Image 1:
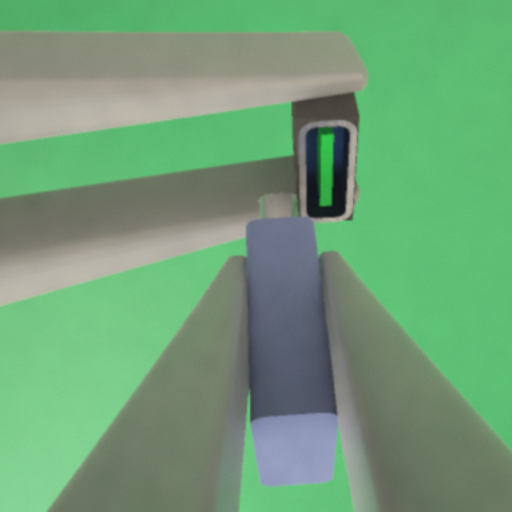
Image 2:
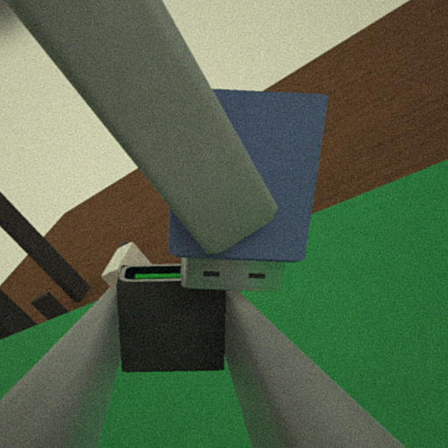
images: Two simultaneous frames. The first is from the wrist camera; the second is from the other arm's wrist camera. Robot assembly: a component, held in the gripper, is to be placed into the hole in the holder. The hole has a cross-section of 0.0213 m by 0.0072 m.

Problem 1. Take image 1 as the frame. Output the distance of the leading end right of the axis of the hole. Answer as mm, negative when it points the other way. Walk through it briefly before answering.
Leading end at (279, 230), hole at (327, 175)
Gap along the axis ≈ 0.9 mm
Pushed straight in, it lands at (279, 226)
Its miss has a component of 51.7 px left
Scale that way ≈ 5.66 px/mm
Offset = 51.7 / 5.66 = 9.1 mm
Answer: -9.1

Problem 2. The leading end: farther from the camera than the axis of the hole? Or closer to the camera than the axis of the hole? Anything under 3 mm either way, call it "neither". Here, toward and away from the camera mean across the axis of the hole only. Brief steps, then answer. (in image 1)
Image 1: leading end at (279, 230), hole at (327, 175)
Image 2: leading end at (230, 284), hole at (171, 272)
Let g be the gap along the axis, d the offset away from image 1's camera, and s the offset to the right in image 1
s ≈ -9.1 mm
In image 1 it looks 8.8 mm out along the axis: 0.69 g + 0.72 d + 0.05 s = 8.8
In image 2 it looks 12.3 mm across the axis (right is positive): 1.0 d - 0.05 s = 12.3
Solving: g = 1.1 mm, d = 11.8 mm
Answer: farther

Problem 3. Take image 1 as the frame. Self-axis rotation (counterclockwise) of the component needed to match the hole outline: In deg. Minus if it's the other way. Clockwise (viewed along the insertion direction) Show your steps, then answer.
Across its leading end, its midline runs from (261, 231) to (297, 228)
Matched to the hole, that would run from (261, 231) to (297, 228)
So it's rolled about 0°
Answer: 0

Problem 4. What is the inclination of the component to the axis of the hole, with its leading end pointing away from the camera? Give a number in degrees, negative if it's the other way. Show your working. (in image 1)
Leading end at (279, 230)
30 mm back along its center line: (291, 392)
If it were straight, that would be at (286, 386)
The difference has a component of 7.1 px farther from the camera
At about 3.4 px/mm, that's 7.1 / 3.4 = 2.1 mm
Its back end leans asin(2.1 / 30) = 4° that way, so its leading end points closer to the camera
Answer: -4
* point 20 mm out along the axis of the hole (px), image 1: (339, 269)
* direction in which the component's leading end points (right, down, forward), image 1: [-0.06, -0.70, 0.71]
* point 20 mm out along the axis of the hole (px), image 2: (169, 187)
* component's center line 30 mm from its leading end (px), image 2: (243, 139)
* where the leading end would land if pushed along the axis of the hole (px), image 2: (230, 287)

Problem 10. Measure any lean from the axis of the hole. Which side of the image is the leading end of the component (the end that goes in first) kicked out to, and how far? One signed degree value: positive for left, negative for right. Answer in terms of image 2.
4°

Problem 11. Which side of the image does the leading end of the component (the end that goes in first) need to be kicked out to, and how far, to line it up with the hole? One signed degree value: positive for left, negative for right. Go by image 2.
-4°
